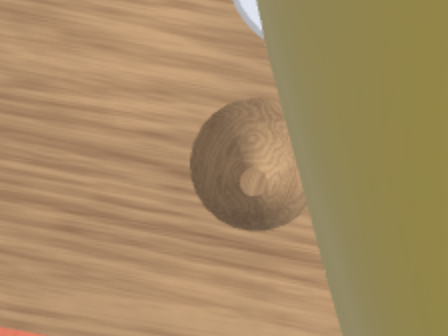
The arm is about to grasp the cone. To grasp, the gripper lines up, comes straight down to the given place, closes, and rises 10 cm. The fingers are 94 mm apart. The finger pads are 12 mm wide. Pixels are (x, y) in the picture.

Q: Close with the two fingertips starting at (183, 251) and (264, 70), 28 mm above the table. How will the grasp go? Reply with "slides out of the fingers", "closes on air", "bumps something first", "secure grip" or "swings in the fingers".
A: slides out of the fingers
